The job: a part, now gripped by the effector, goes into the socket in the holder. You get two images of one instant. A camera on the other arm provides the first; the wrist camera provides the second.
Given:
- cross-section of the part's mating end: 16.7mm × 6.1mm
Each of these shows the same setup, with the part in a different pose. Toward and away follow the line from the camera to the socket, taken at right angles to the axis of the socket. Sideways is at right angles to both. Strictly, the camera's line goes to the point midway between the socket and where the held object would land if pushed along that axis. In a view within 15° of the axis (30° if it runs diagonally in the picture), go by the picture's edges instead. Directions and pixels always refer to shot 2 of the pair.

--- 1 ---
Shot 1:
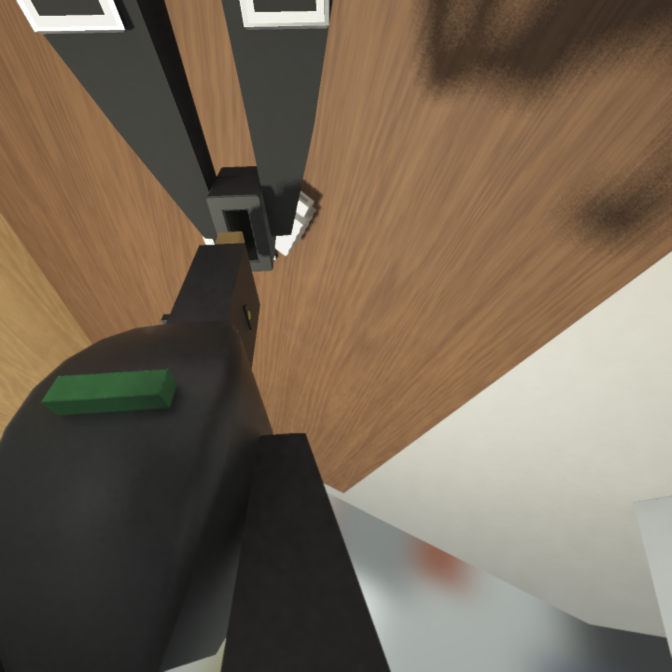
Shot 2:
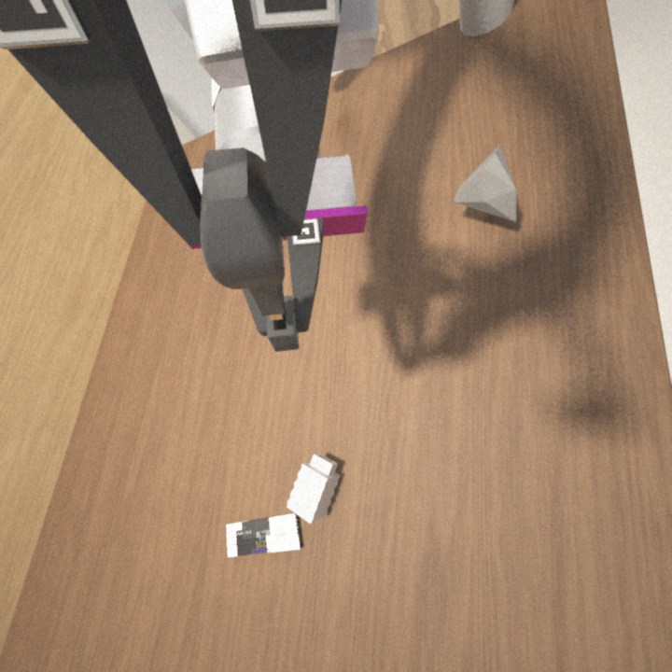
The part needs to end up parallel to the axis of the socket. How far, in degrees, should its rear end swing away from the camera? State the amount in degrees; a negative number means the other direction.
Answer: 0
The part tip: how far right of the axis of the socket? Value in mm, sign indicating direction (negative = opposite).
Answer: 0.0
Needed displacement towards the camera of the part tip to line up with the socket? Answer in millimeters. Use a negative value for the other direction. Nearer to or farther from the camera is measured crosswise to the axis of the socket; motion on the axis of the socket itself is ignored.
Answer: 0.0

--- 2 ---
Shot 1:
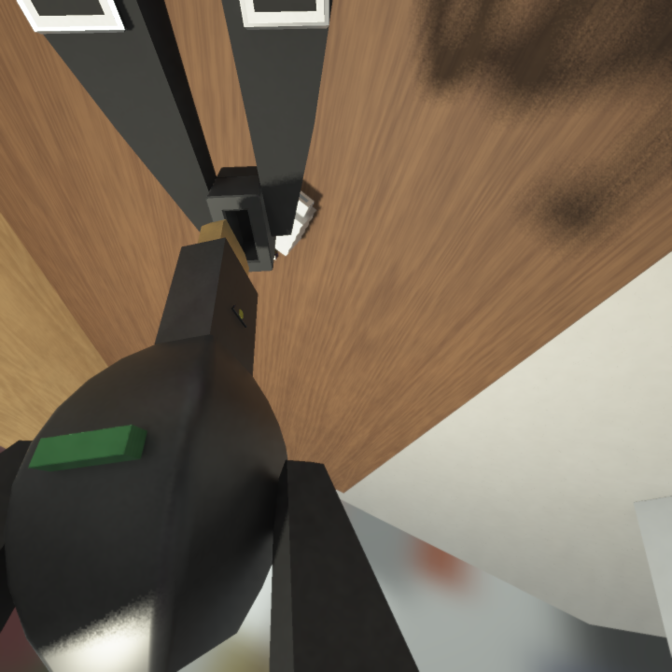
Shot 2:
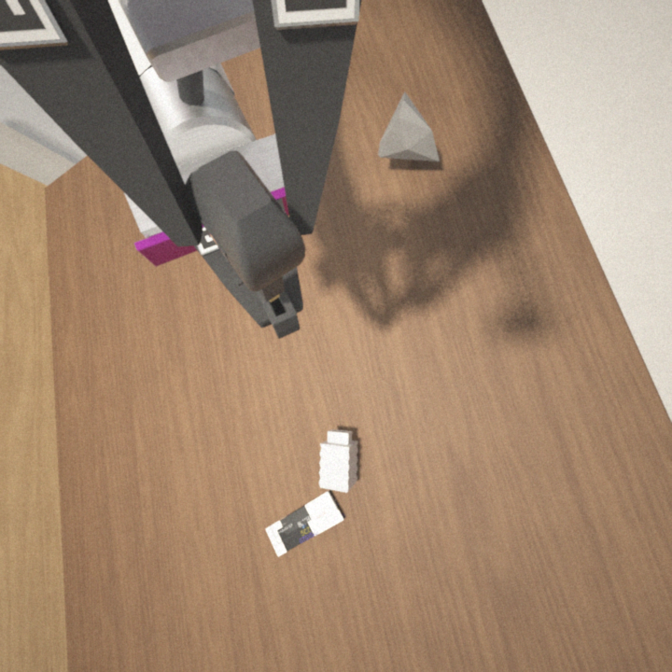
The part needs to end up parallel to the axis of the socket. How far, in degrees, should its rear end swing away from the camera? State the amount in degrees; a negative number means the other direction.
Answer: 9
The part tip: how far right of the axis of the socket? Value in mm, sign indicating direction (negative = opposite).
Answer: -2.4
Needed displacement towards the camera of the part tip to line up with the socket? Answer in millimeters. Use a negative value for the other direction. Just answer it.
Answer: 4.2

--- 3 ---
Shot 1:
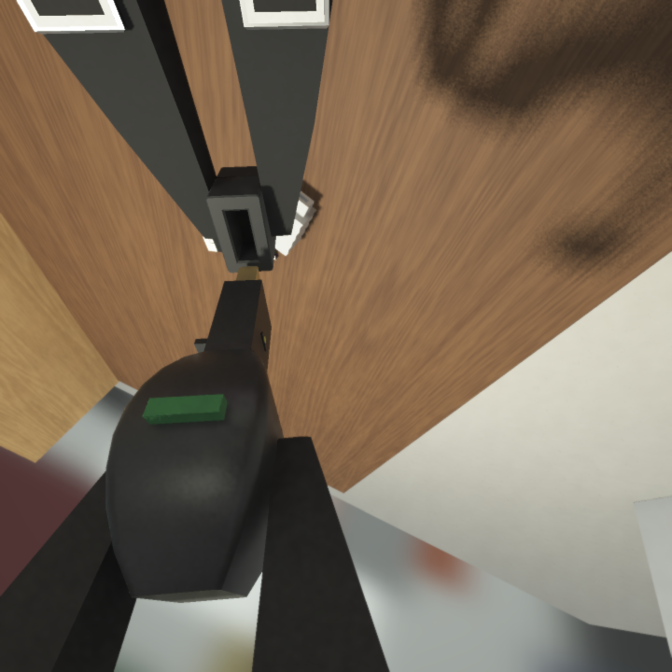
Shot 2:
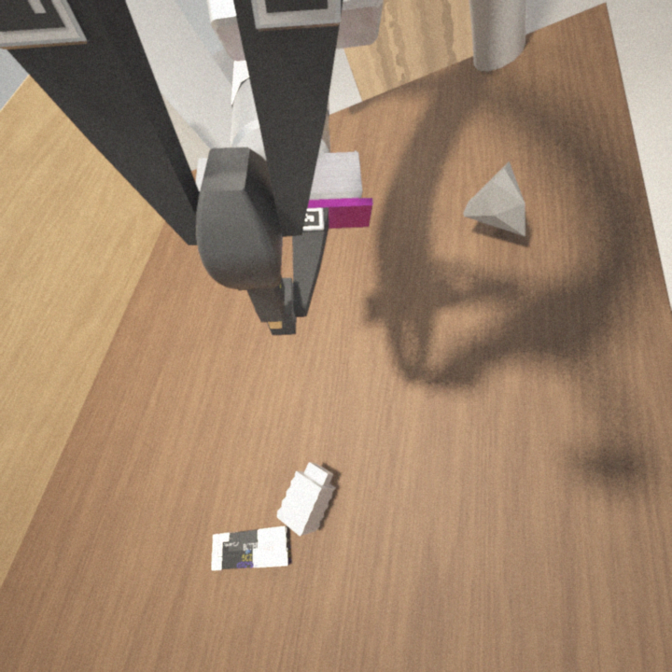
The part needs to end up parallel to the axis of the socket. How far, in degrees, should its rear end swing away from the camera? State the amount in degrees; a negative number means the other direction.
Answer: -1
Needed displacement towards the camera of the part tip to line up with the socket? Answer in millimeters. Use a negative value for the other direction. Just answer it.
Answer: -15.6

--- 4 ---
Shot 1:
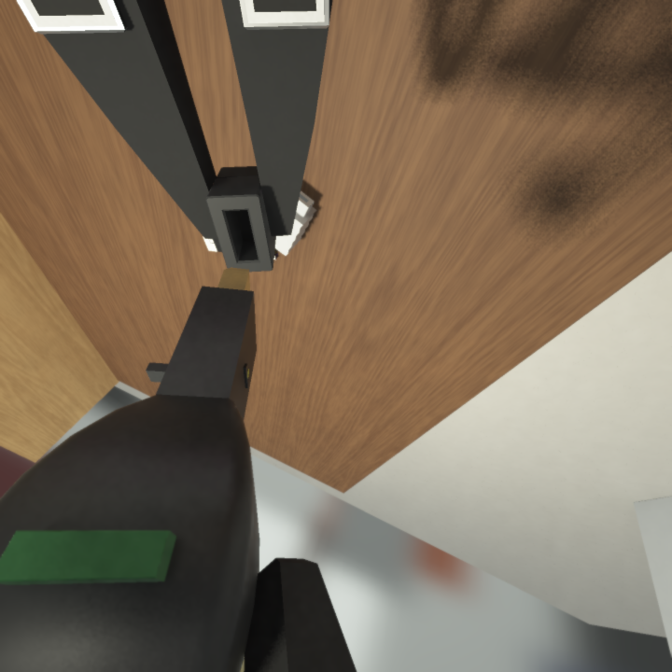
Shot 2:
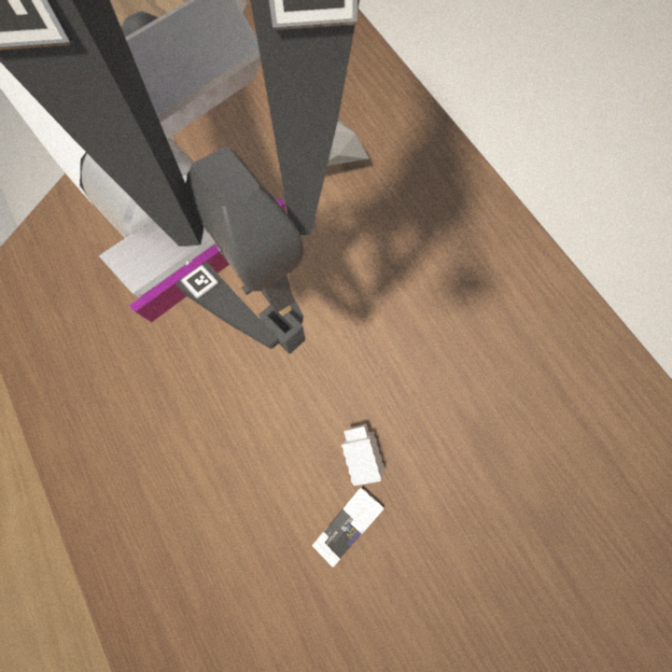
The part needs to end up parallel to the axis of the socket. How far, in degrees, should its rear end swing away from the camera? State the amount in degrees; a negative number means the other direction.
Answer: 1
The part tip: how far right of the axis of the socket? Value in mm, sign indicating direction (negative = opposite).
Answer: 2.9
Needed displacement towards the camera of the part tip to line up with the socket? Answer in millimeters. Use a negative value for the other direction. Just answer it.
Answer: -1.6

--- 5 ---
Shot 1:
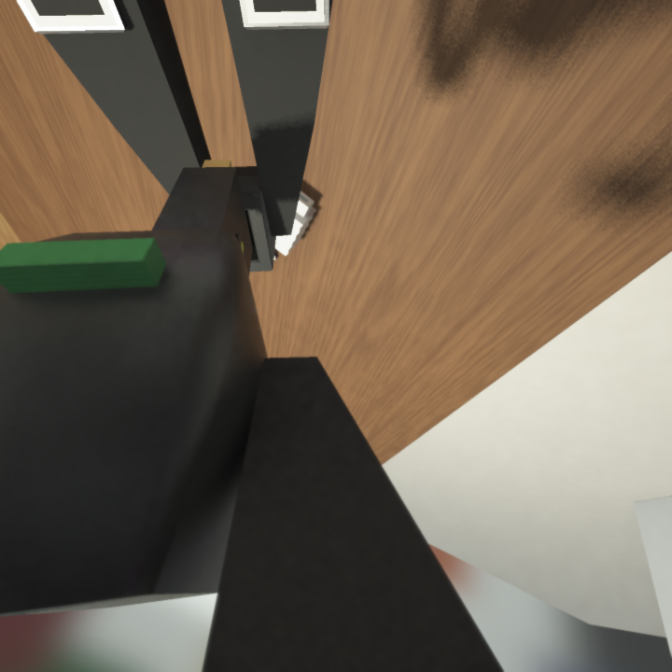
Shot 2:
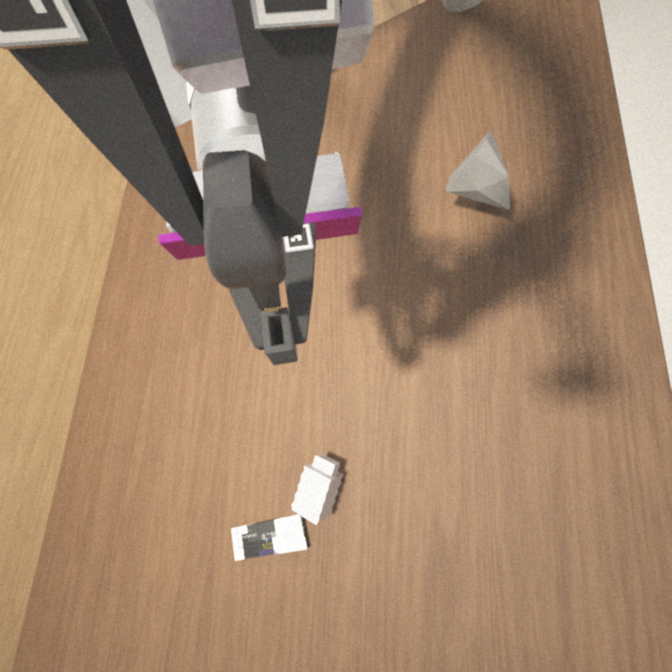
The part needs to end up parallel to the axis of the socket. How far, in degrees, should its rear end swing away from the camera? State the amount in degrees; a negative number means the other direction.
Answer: 3
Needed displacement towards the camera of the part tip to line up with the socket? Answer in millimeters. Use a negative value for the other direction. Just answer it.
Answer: 16.1

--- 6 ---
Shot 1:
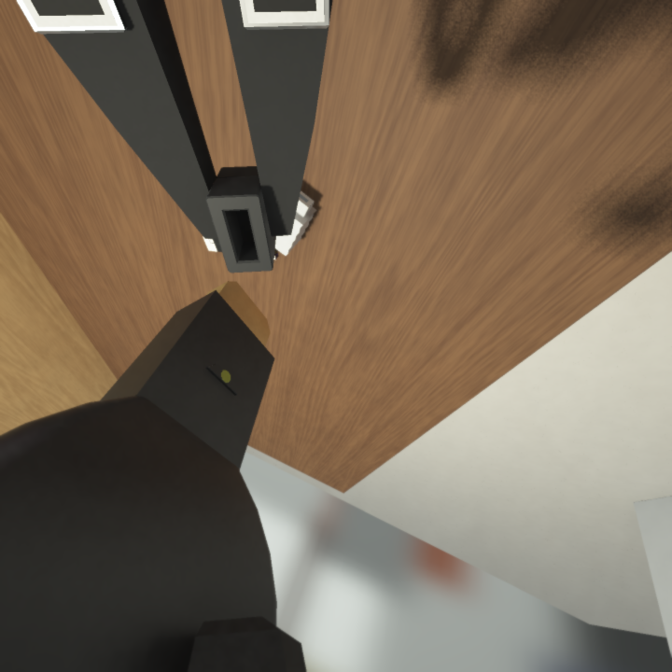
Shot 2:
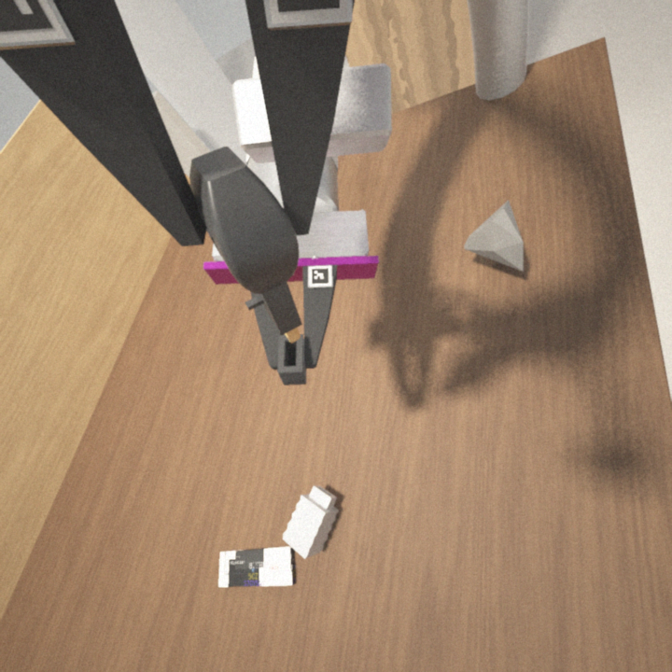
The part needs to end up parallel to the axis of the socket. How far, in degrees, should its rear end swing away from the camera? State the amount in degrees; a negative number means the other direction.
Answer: -12
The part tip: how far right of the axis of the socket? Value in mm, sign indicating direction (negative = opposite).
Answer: 3.3
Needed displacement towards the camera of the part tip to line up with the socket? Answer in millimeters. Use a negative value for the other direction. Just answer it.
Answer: -3.4
